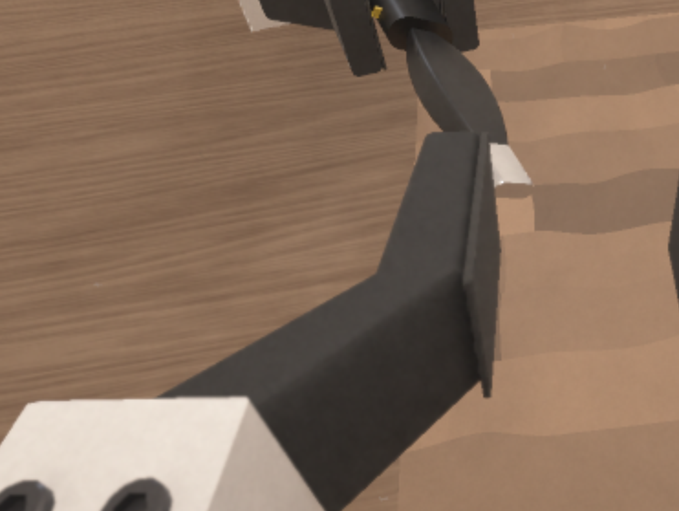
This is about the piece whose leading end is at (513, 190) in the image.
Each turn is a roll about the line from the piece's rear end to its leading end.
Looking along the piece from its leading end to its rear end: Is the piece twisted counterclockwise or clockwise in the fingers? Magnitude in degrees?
31 degrees clockwise
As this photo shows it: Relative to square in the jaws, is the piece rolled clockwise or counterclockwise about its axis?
clockwise
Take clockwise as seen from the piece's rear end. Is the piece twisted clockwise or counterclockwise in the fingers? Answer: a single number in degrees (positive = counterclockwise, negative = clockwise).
31
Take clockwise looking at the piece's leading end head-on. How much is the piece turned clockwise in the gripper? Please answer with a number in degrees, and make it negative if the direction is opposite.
31
